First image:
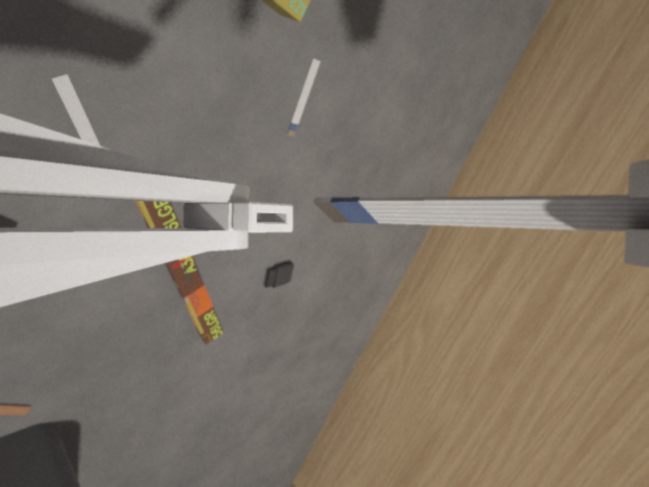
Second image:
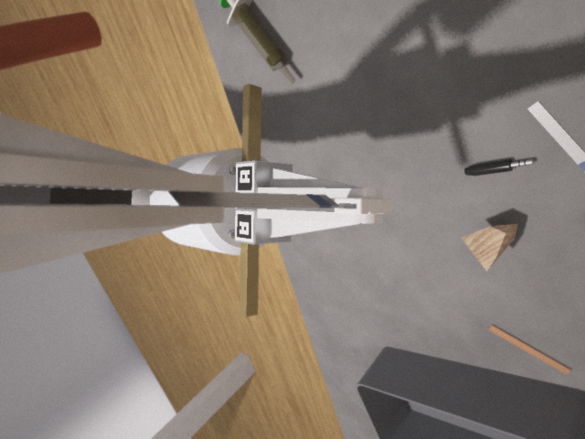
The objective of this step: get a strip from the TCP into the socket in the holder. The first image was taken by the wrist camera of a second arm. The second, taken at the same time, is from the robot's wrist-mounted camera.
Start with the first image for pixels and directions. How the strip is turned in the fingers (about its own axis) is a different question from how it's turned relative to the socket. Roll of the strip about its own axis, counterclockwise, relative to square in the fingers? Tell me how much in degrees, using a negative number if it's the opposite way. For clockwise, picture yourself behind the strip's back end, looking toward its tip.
-30
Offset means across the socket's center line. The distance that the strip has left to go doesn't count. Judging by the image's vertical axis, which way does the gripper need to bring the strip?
Down
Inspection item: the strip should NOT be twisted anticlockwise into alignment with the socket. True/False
False
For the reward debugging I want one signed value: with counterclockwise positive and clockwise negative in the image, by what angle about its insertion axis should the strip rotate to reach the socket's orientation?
30°
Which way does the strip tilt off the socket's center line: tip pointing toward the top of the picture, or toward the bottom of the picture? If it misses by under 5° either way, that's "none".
none
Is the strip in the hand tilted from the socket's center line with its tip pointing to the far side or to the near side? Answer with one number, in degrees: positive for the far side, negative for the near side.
1
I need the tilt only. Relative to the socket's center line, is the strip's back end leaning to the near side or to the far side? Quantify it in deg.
Near side, 1°
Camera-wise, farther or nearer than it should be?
Farther
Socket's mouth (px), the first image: [273, 217]
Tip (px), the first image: [324, 210]
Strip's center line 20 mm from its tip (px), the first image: [422, 211]
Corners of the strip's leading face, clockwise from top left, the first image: [314, 197], [336, 217], [334, 222], [312, 202]
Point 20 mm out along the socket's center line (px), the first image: [354, 219]
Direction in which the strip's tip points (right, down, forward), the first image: [-0.76, -0.06, 0.65]
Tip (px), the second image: [331, 201]
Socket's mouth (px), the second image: [347, 205]
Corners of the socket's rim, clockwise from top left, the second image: [338, 202], [356, 203], [356, 208], [338, 208]
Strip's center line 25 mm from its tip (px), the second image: [278, 200]
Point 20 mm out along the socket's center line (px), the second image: [311, 205]
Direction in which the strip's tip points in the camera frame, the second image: [0.71, -0.02, 0.70]
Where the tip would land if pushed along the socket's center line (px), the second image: [351, 201]
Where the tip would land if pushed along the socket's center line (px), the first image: [280, 210]
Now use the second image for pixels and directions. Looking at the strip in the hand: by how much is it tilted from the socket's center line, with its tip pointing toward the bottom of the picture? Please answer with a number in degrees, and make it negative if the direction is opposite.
0
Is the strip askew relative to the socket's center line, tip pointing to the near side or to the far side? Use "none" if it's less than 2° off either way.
none
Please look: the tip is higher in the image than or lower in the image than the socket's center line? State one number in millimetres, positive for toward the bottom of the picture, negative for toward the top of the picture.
-1.6
